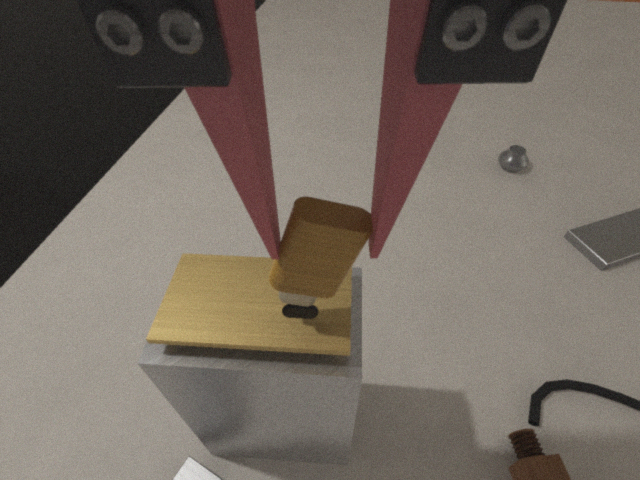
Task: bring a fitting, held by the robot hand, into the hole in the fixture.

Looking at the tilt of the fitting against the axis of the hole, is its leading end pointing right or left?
left

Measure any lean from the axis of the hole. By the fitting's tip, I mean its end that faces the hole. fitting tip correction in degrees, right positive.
18

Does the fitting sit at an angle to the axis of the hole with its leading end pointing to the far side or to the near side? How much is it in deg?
far side, 2°

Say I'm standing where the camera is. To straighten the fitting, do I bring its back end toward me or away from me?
Away

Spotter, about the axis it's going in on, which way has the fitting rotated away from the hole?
Counterclockwise

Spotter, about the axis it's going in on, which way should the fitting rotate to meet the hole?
Clockwise

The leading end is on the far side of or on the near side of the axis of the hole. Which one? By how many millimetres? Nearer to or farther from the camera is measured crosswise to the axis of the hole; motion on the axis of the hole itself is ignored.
near side, 2 mm

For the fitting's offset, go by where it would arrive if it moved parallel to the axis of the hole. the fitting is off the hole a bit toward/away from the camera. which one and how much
toward, 2 mm

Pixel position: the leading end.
[296, 298]

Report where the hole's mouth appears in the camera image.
[300, 311]

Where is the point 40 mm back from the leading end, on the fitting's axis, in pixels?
[332, 221]

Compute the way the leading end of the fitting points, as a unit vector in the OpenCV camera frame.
[-0.30, 0.66, 0.69]

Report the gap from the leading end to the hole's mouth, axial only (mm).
11 mm

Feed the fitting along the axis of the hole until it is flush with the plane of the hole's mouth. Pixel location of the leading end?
[298, 314]

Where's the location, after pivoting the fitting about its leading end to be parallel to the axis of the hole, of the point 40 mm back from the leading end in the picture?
[288, 216]

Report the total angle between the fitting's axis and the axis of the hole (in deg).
18°
